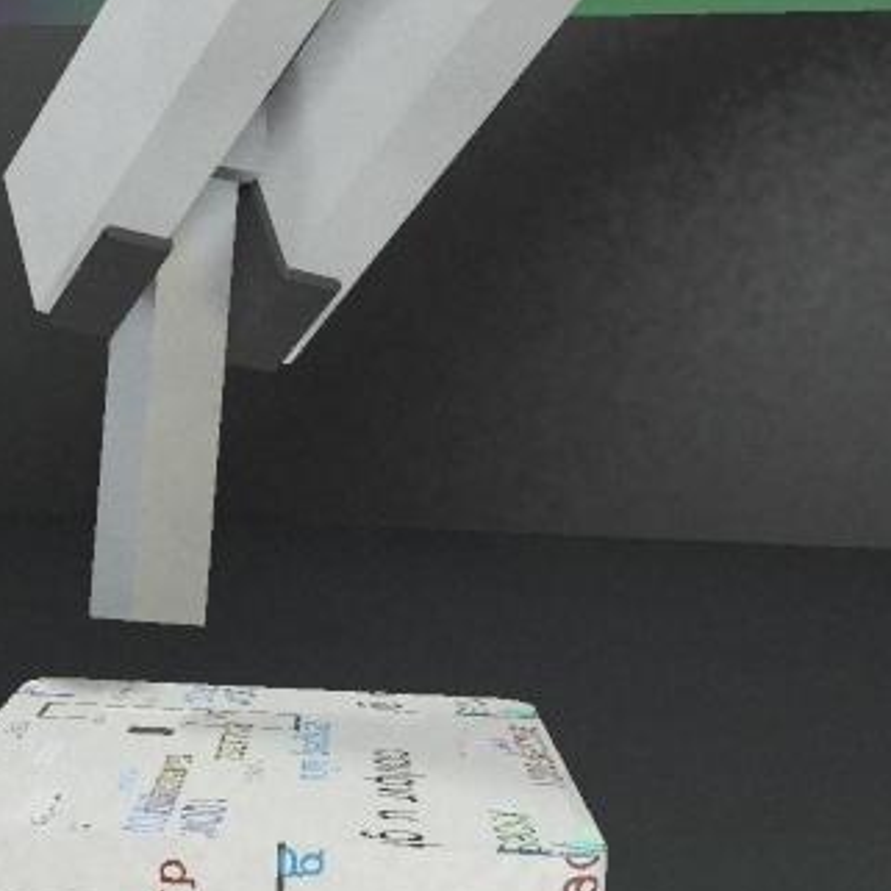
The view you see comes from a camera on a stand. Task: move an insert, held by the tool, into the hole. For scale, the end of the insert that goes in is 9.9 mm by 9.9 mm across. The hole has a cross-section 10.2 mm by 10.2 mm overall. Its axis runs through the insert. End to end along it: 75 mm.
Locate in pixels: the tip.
(146, 621)
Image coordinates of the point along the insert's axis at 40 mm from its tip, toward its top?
(172, 280)
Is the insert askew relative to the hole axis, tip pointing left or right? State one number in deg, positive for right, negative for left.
-3
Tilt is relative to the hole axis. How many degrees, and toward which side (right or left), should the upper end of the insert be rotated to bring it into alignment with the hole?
3° to the left
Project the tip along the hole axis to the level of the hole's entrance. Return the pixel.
(143, 718)
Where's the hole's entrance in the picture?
(143, 718)
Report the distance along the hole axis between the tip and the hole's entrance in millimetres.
11.6 mm
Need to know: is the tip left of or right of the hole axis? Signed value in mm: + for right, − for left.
0.0
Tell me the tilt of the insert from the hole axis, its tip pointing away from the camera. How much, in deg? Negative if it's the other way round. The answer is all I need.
-7
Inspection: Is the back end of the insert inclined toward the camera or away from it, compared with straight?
The back end is inclined 7° away from the camera.
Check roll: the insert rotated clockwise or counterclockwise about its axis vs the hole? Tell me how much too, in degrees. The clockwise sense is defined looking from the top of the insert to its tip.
counterclockwise, 36°
